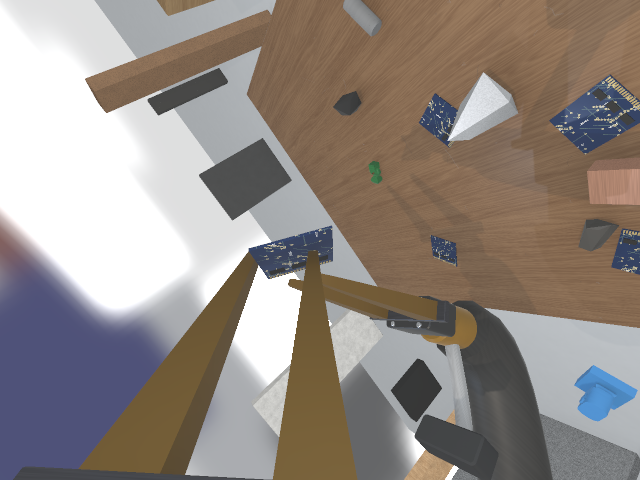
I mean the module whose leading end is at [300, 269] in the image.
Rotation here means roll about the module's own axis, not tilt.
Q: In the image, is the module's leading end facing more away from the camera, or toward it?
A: away
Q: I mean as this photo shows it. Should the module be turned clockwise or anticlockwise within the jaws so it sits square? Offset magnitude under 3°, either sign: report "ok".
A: clockwise
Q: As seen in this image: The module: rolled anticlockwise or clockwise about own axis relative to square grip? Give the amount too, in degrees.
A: anticlockwise, 18°
